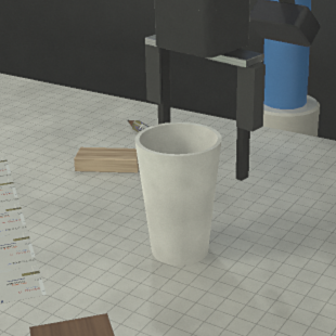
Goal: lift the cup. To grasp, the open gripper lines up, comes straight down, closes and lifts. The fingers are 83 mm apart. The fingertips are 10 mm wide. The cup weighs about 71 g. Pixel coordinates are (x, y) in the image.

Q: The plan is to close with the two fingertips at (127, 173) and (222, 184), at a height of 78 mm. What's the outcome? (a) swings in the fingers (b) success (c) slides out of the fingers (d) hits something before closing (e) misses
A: b
